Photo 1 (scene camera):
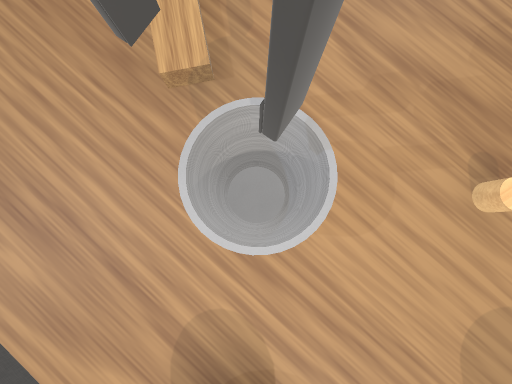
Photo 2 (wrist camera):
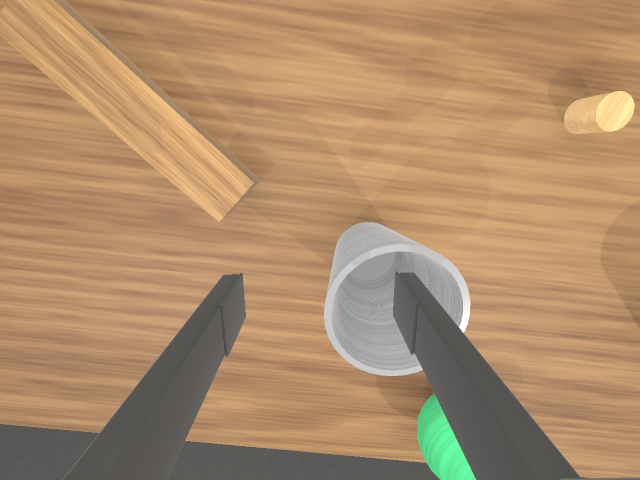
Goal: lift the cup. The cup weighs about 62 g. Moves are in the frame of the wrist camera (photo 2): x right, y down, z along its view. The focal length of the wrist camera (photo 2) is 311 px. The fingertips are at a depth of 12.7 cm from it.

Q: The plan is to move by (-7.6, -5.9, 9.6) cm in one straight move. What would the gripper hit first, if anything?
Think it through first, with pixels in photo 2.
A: Path of the gripper's tip: (319, 294) to (213, 189)
Height above the table: 11.7 cm to 0.8 cm
After 2.5 cm, a finger hits the cup at (354, 267).
Answer: The cup
